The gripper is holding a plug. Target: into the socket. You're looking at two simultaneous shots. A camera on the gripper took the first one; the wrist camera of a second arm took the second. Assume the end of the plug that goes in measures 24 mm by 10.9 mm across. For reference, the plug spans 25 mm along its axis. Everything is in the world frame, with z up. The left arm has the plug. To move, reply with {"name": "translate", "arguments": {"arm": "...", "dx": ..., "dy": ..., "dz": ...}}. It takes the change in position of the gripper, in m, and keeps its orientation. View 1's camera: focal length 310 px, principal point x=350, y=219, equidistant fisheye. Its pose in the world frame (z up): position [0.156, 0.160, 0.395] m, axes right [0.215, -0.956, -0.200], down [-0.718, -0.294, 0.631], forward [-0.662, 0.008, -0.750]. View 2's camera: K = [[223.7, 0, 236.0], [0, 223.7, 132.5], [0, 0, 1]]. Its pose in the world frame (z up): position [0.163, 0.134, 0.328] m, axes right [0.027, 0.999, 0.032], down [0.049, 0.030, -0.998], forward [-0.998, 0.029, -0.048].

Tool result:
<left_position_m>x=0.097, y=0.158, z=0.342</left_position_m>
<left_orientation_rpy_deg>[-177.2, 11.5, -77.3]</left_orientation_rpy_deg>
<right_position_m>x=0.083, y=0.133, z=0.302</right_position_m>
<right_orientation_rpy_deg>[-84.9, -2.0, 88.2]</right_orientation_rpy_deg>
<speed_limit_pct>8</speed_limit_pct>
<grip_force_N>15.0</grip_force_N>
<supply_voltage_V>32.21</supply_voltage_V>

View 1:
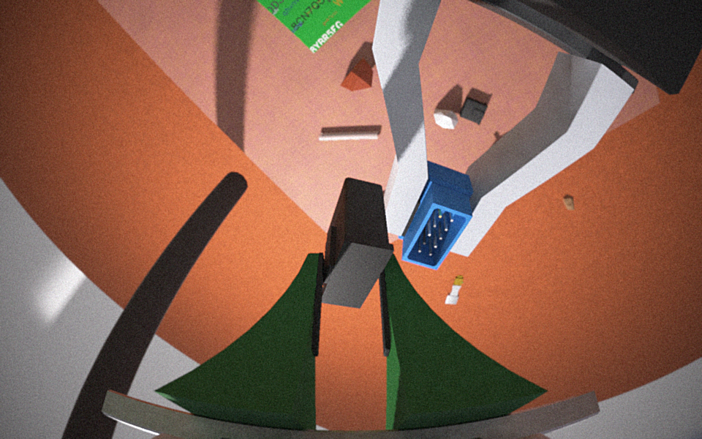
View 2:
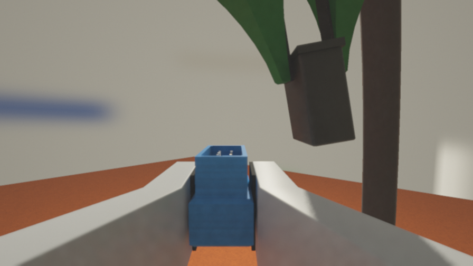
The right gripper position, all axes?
x=0.083, y=0.133, z=0.302
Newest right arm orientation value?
[-84.9, -2.0, 88.2]
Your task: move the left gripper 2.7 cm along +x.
{"name": "translate", "arguments": {"arm": "left", "dx": 0.027, "dy": 0.000, "dz": 0.000}}
